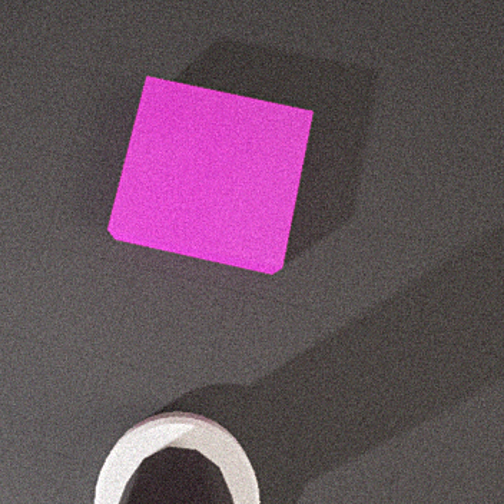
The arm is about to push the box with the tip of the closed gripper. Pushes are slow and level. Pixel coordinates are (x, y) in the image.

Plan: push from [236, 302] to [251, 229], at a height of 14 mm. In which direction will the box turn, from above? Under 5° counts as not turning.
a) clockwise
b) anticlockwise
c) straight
b
